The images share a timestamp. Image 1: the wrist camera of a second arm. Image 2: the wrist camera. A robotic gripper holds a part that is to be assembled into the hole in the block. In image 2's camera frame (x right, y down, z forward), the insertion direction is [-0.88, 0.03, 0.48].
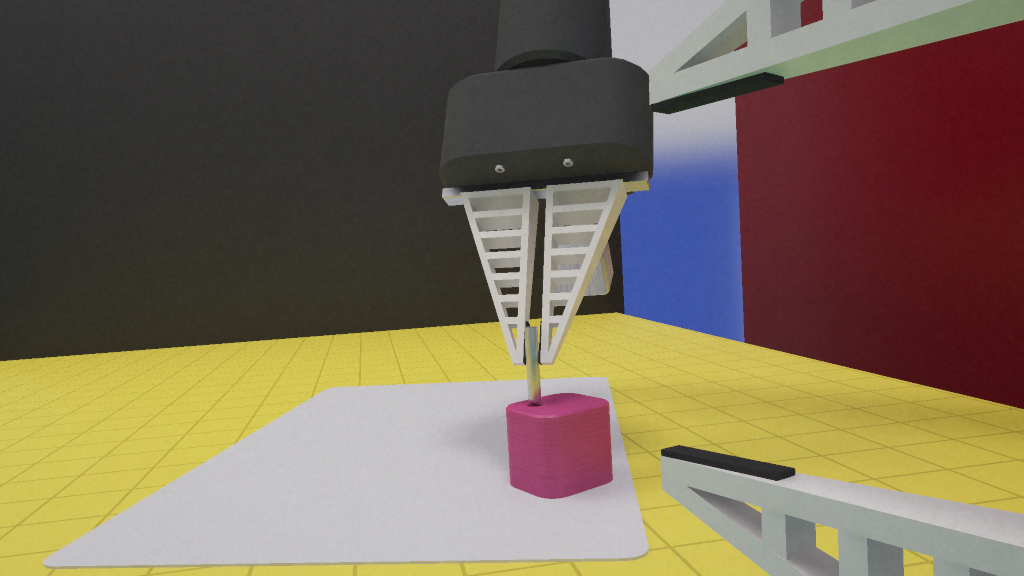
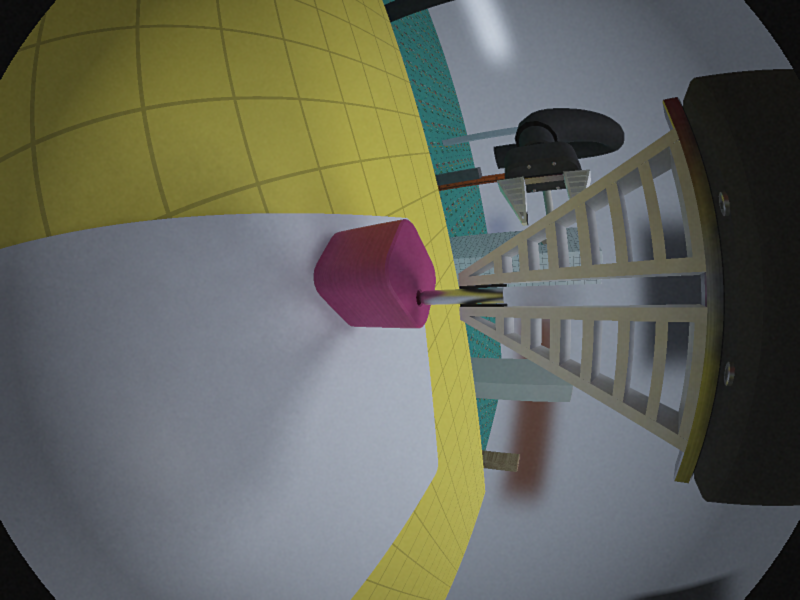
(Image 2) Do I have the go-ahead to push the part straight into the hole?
Yes. It's lined up and straight, so guide it straight in.
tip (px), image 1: (535, 404)
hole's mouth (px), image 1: (534, 404)
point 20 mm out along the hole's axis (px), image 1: (532, 361)
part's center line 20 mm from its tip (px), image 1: (532, 361)
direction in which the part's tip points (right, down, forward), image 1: [0.06, 1.00, 0.07]
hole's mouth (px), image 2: (420, 298)
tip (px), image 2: (420, 297)
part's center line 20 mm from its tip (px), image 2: (465, 296)
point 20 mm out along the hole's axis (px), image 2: (464, 296)
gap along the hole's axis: 0.2 mm
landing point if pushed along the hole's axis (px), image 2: (419, 297)
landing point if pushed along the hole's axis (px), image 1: (535, 404)
